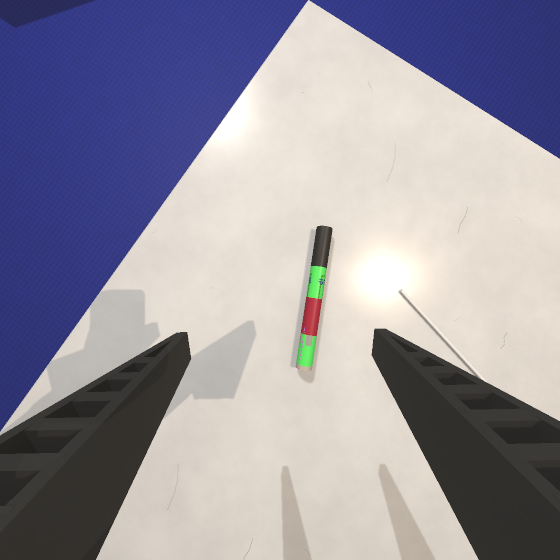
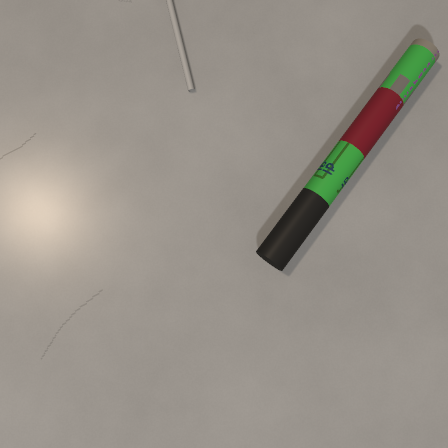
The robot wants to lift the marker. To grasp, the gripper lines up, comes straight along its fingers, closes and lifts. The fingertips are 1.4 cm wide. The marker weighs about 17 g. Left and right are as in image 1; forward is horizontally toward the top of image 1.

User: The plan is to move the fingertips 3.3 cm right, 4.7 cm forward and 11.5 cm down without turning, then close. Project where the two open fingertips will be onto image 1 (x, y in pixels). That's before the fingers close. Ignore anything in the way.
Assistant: [271, 267] and [359, 266]

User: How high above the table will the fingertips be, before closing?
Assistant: 2.1 cm

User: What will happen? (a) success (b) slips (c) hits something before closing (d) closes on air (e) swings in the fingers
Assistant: d

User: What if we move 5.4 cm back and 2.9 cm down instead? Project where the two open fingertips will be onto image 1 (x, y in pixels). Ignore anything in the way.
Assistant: [207, 431] and [354, 428]

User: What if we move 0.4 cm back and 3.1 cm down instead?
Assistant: [209, 341] and [352, 338]

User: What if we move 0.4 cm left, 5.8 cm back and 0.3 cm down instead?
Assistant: [180, 474] and [365, 471]

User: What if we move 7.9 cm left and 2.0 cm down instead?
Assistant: [56, 337] and [210, 334]
